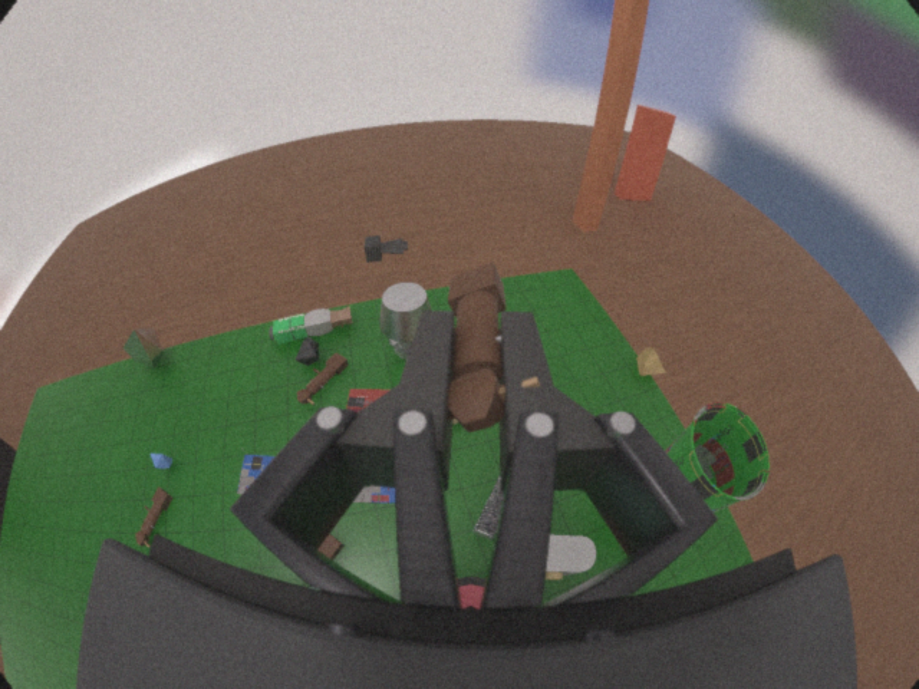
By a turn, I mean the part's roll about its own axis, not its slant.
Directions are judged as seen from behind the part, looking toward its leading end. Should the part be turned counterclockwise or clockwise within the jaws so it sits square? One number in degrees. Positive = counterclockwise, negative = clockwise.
-23

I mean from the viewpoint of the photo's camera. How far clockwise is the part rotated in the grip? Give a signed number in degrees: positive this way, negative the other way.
-23

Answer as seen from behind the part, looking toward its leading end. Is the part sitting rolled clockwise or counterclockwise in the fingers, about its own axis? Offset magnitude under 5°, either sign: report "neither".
Counterclockwise

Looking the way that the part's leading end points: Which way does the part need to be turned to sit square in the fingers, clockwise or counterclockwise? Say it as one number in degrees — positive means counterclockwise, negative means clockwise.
-23

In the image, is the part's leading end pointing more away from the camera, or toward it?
Away
